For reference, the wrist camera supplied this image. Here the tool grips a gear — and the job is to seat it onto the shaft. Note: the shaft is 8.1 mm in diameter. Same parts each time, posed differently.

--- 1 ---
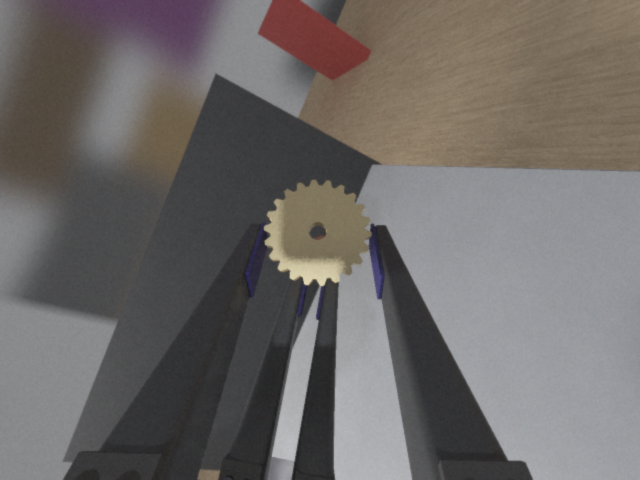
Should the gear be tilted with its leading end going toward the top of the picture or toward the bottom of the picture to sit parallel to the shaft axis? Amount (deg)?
3° down
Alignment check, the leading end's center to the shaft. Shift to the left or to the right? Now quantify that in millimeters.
1 mm right
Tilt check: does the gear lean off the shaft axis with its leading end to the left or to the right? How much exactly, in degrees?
0°
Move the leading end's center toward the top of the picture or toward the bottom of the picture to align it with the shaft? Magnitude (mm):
1 mm down
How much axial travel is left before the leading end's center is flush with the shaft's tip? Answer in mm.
Can't tell exactly from nearly end-on: about 2 to 20 mm. A side view would settle it.

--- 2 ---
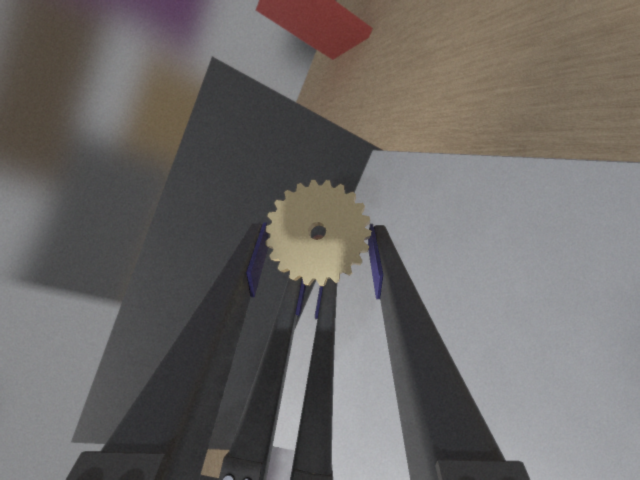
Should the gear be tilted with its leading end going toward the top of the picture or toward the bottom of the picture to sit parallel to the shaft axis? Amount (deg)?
1° up
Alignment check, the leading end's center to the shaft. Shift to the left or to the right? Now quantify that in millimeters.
0 mm
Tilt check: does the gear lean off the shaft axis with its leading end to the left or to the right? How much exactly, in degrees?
5° right
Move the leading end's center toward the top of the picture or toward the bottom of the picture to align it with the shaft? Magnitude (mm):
2 mm down
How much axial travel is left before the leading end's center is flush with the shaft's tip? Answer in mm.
Can't tell exactly from nearly end-on: about 1 to 19 mm. A side view would settle it.

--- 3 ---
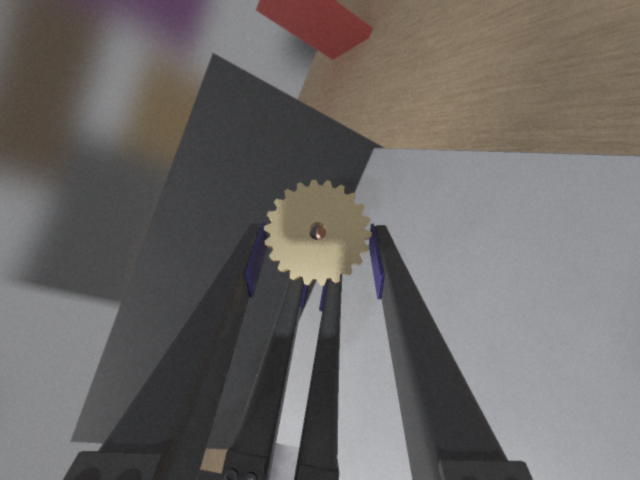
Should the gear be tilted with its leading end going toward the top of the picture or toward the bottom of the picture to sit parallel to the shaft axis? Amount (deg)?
0°
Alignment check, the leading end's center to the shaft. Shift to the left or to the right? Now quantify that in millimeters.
3 mm right
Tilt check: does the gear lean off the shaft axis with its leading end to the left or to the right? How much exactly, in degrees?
0°
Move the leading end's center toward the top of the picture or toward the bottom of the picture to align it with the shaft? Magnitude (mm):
2 mm up
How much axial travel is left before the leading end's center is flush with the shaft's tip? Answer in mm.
Can't tell exactly from nearly end-on: about 0 to 14 mm. A side view would settle it.

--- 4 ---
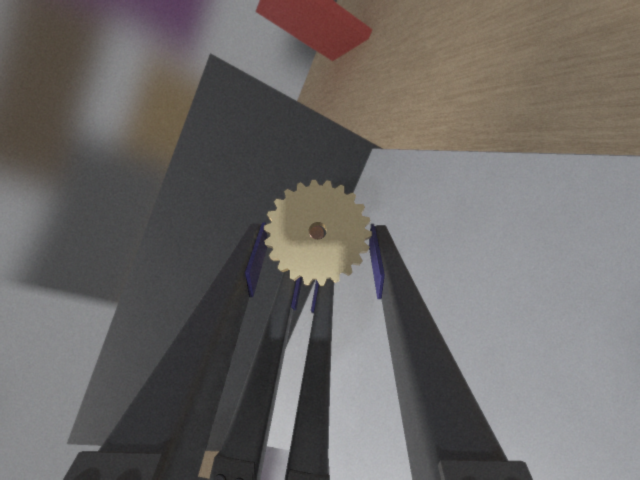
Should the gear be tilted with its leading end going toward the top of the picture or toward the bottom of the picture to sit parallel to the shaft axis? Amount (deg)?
1° up
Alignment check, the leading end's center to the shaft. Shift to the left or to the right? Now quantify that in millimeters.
1 mm left
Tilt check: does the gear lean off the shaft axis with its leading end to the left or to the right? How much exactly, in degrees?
0°
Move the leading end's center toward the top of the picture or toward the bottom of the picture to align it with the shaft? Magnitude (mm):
2 mm up
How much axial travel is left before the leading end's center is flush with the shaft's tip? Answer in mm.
Can't tell exactly from nearly end-on: about 0 to 11 mm. A side view would settle it.

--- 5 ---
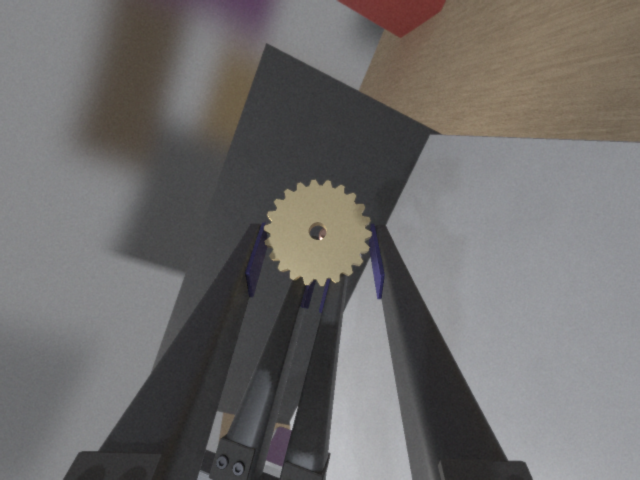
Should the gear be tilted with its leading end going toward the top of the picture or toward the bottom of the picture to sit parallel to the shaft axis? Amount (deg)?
2° up
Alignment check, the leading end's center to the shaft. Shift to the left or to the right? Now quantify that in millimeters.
3 mm right
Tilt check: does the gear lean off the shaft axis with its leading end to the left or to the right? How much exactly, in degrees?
10° left
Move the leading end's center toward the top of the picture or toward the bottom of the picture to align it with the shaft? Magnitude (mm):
0 mm
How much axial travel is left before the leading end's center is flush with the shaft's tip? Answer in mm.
Can't tell exactly from nearly end-on: about 0 to 12 mm. A side view would settle it.
